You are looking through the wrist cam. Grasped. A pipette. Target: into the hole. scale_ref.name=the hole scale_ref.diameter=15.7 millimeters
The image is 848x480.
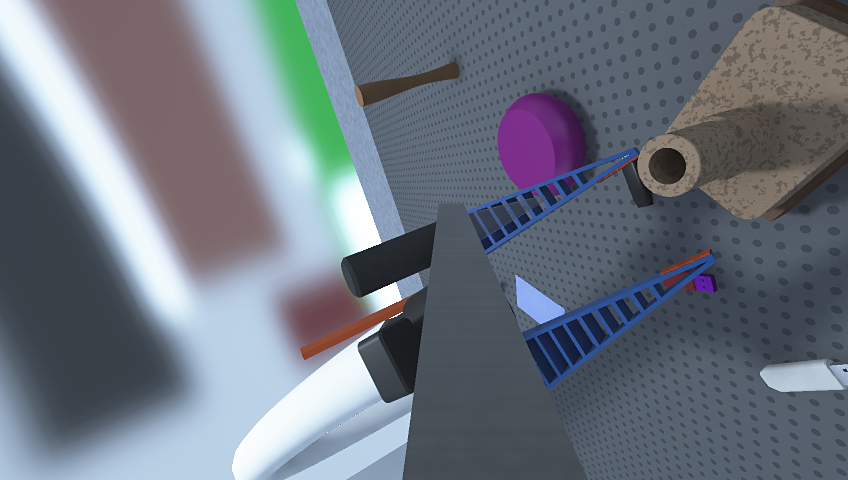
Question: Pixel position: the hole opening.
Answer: (666, 166)

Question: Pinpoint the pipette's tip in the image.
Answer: (544, 198)

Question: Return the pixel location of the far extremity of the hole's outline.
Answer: (649, 172)

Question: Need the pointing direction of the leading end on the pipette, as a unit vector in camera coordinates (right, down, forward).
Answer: [0.85, -0.35, 0.39]

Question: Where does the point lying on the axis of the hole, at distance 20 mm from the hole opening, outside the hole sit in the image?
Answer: (637, 177)

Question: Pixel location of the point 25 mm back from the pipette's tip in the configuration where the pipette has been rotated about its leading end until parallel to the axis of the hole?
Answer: (485, 218)

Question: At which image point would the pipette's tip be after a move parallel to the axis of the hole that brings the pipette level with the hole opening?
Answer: (670, 154)

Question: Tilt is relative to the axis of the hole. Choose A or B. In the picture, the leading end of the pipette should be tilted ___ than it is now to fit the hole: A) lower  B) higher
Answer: A

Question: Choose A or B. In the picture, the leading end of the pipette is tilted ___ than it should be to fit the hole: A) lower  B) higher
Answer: B

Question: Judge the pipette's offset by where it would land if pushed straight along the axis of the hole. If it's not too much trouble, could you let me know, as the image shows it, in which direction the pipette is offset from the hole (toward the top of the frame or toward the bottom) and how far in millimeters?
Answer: Toward the top of the frame, 4.2 mm

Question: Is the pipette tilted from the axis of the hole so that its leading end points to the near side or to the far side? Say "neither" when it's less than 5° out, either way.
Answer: neither

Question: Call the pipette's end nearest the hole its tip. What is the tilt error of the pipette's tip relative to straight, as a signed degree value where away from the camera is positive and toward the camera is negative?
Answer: -3°

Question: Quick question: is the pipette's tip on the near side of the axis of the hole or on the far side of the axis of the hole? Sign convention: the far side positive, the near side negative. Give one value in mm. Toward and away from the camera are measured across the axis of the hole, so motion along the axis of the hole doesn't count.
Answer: -3.1
